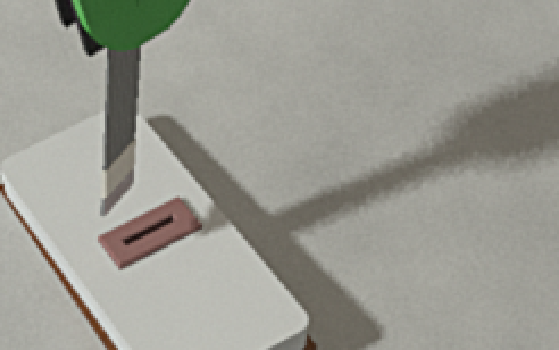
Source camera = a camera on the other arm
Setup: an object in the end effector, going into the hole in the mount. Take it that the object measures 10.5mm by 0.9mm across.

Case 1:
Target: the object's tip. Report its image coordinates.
(117, 199)
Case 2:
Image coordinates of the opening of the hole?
(149, 229)
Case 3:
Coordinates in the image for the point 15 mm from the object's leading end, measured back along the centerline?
(120, 130)
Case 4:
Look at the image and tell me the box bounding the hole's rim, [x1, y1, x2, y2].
[122, 214, 176, 244]
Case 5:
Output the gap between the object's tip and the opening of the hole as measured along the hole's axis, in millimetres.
12.5
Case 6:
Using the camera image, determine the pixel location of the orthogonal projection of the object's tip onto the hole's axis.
(146, 182)
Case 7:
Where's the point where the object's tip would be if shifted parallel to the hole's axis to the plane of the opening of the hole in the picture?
(121, 245)
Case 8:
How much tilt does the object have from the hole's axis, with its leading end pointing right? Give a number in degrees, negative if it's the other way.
-7.1
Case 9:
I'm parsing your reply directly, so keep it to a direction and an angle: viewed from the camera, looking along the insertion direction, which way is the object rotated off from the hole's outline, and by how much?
counterclockwise 29.7°
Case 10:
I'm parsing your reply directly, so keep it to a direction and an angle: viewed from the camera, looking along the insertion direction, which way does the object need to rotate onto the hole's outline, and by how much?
clockwise 29.7°
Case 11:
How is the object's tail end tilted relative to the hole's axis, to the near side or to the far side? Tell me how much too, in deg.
6.6 degrees to the far side
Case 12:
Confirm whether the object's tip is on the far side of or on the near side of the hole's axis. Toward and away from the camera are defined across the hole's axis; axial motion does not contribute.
Near side
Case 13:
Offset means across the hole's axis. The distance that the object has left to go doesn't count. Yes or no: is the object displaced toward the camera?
Yes
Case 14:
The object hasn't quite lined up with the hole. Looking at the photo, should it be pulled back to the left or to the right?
It should be pulled back to the right.
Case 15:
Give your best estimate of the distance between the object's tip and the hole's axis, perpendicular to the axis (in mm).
6.5
